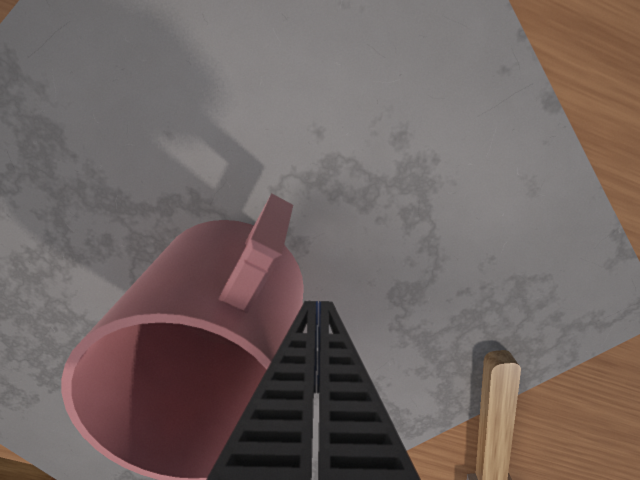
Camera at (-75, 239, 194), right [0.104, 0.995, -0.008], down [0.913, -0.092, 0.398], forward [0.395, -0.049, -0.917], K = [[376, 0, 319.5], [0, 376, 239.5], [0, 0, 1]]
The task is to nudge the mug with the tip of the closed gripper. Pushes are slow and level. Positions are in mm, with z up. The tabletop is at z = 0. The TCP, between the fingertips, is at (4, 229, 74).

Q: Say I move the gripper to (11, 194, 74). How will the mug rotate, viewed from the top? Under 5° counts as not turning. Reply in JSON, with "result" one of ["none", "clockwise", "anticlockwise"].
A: {"result": "anticlockwise"}

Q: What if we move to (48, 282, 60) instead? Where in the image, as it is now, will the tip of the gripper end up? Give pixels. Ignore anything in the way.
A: (445, 361)

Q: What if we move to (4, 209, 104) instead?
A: (249, 367)
